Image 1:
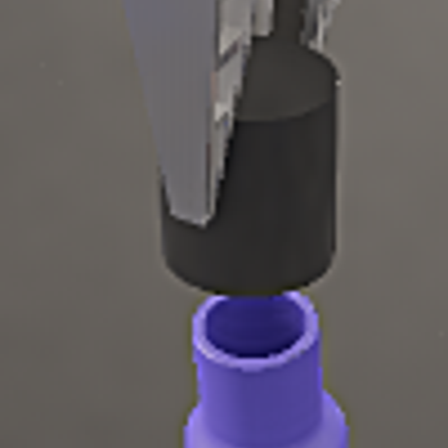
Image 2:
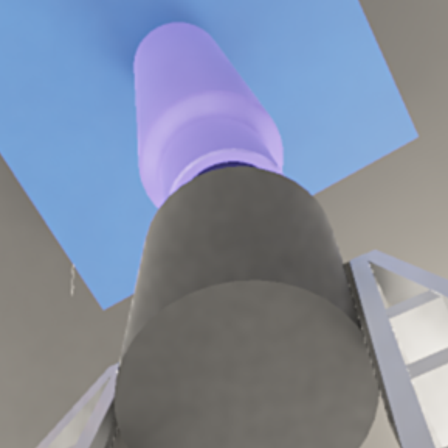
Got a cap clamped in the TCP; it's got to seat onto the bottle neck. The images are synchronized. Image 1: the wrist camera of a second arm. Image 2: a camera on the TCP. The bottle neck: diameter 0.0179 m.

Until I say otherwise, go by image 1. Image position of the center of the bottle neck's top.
(255, 323)
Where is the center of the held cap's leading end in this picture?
(248, 251)
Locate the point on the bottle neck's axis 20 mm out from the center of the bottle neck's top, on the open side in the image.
(244, 209)
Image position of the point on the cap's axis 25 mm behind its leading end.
(246, 81)
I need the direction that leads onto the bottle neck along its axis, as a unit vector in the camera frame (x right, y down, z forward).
[-0.01, 0.66, 0.75]
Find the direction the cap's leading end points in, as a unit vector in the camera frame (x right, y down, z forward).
[-0.07, 0.74, 0.67]
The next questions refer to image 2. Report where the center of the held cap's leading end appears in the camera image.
(240, 255)
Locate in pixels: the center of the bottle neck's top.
(230, 211)
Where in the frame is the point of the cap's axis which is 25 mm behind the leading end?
(248, 393)
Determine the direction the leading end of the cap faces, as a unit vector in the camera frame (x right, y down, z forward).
[-0.07, -0.28, 0.96]
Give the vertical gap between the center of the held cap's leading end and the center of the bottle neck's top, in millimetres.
12.4 mm
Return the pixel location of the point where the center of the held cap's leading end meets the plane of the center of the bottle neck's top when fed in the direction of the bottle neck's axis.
(226, 215)
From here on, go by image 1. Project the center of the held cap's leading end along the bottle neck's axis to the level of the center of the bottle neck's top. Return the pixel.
(255, 319)
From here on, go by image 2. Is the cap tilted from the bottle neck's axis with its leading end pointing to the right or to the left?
Right
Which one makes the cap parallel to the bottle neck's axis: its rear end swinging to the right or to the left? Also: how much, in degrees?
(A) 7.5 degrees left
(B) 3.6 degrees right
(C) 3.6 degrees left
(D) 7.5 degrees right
D
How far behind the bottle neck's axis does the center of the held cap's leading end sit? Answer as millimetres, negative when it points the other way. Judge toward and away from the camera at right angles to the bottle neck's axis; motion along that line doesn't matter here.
0.4
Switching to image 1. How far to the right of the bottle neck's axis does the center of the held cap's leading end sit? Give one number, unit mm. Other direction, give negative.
0.1
